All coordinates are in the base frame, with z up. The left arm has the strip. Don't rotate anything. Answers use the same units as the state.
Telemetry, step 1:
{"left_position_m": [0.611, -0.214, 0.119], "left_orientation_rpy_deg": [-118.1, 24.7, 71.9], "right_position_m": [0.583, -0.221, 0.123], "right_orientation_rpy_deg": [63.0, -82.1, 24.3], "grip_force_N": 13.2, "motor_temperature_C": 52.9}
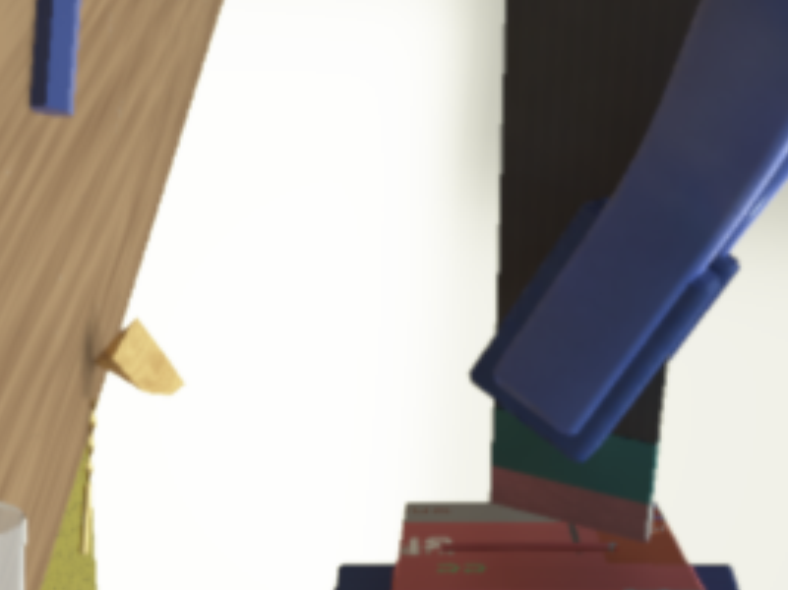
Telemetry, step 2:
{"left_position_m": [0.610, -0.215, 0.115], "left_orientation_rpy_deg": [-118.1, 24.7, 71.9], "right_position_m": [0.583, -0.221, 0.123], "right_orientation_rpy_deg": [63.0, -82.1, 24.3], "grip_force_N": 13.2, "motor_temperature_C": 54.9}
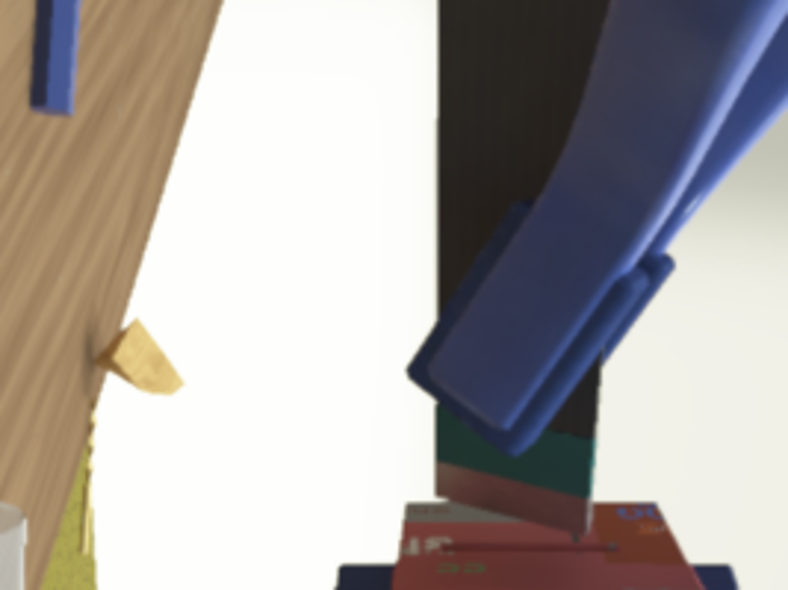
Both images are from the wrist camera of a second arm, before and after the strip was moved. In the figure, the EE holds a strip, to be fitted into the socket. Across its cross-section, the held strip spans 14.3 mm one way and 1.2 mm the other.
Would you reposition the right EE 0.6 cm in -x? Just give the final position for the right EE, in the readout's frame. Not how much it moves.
[0.577, -0.221, 0.123]

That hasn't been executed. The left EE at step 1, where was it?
[0.611, -0.214, 0.119]

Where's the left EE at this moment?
[0.610, -0.215, 0.115]
